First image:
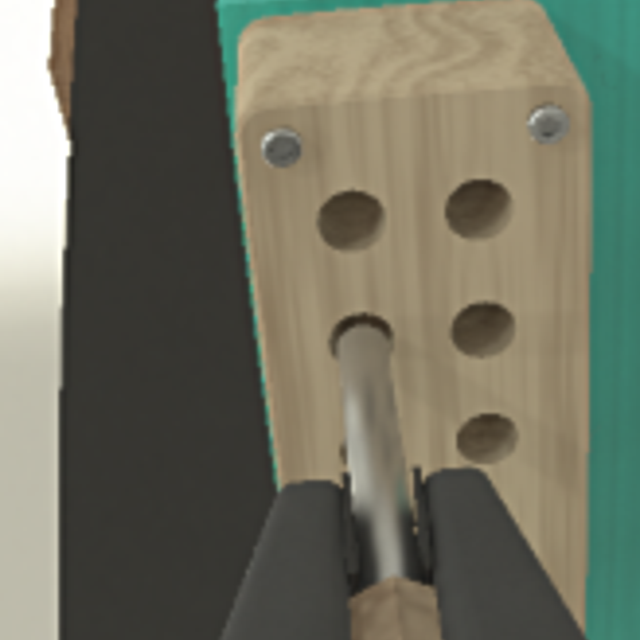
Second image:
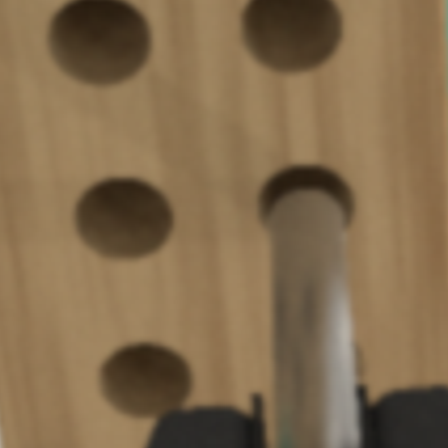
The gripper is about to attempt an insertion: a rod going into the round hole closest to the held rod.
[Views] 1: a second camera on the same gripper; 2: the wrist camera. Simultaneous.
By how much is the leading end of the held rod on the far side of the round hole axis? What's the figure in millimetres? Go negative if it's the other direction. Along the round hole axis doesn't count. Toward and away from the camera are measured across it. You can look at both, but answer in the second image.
0.3
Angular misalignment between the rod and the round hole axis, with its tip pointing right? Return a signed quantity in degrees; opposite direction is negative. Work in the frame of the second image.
0
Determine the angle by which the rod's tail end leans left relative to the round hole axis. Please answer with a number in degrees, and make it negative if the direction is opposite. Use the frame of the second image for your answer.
0
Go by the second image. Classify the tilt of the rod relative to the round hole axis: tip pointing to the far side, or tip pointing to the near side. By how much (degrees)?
0°
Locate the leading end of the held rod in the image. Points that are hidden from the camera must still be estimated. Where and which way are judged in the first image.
(362, 347)
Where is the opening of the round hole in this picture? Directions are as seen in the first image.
(361, 341)
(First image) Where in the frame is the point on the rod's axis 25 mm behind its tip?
(376, 464)
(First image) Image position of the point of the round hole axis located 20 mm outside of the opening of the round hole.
(372, 431)
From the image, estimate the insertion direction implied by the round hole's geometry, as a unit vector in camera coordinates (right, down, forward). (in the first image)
[-0.13, -0.54, 0.83]
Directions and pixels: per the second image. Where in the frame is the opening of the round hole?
(305, 206)
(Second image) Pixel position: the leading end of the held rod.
(306, 222)
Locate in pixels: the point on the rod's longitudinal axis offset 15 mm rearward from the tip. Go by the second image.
(311, 320)
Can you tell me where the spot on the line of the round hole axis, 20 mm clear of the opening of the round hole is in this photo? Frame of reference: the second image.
(311, 338)
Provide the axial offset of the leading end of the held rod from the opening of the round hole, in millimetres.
2.0
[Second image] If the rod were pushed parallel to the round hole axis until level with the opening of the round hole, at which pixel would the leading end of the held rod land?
(306, 210)
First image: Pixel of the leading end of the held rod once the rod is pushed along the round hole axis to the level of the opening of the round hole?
(361, 339)
